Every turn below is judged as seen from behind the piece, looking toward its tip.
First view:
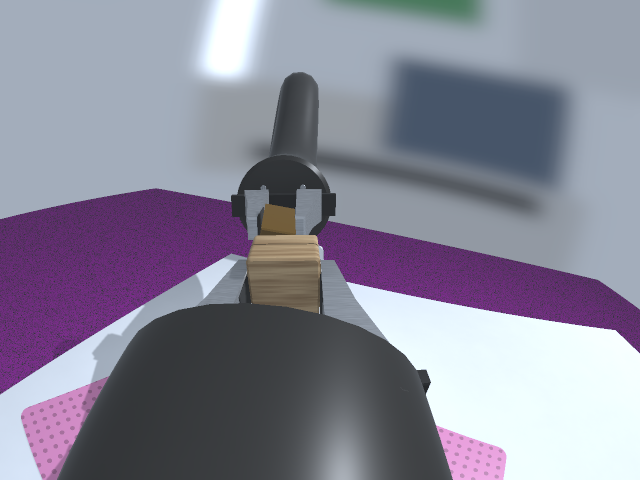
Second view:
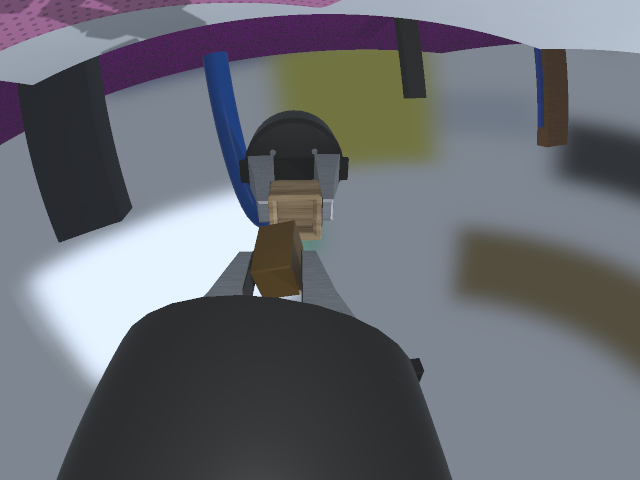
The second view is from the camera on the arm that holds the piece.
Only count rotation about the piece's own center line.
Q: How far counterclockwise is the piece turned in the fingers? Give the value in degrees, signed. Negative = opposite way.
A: 13.1
